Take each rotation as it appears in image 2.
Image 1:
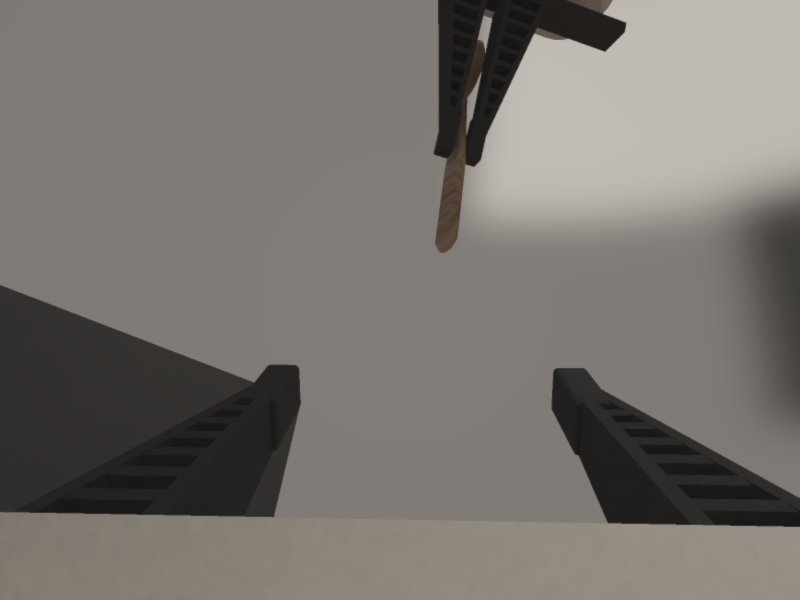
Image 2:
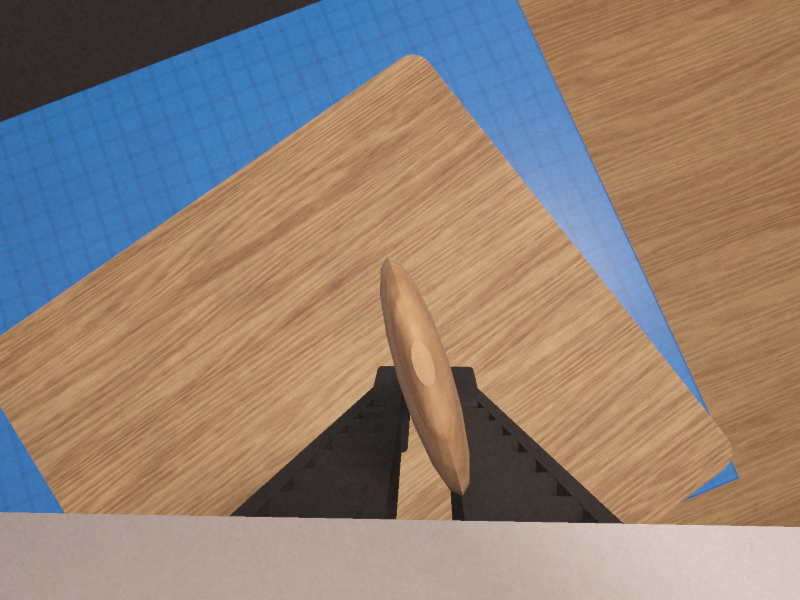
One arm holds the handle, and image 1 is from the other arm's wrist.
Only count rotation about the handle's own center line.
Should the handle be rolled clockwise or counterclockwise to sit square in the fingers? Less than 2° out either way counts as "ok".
Clockwise
